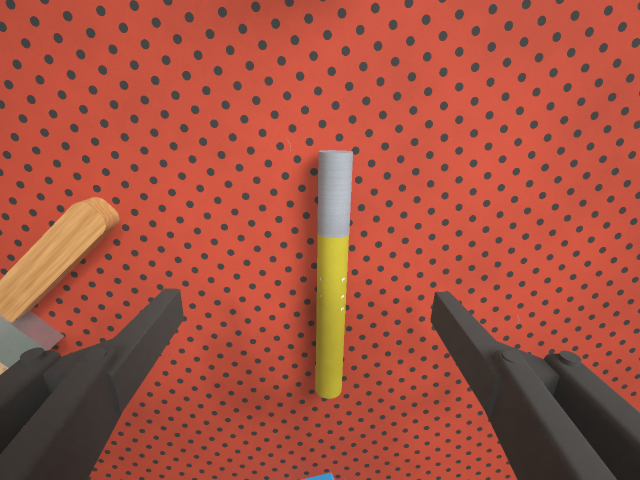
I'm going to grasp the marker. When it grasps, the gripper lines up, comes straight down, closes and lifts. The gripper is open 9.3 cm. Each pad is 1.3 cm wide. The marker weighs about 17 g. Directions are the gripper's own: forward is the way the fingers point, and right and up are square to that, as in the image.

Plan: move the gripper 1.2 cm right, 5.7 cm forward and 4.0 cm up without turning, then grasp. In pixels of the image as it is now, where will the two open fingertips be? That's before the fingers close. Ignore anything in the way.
(239, 173) and (426, 177)

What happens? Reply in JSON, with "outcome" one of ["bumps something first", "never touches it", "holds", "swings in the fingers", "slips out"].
{"outcome": "holds"}

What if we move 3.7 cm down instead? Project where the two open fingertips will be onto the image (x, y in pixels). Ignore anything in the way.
(192, 384) and (419, 385)
